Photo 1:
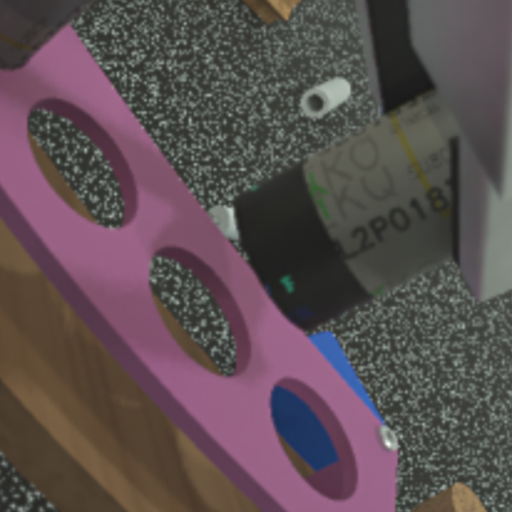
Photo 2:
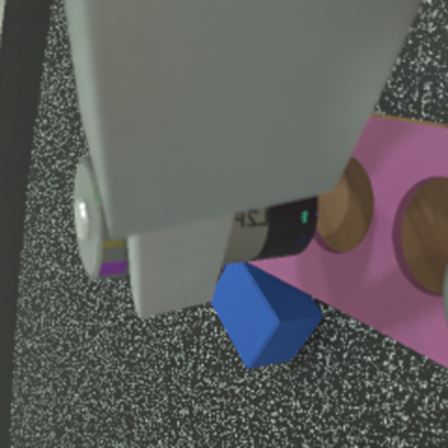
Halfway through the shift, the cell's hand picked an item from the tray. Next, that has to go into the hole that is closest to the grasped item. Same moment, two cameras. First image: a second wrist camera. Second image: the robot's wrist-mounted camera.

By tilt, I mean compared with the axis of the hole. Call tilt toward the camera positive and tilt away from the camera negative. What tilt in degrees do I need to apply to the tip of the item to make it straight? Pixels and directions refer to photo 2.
-7°

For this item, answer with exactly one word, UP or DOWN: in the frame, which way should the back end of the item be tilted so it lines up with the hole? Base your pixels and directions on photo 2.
UP

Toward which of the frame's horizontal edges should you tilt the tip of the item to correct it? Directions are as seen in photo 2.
Toward the bottom edge

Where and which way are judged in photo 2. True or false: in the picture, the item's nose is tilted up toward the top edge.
True
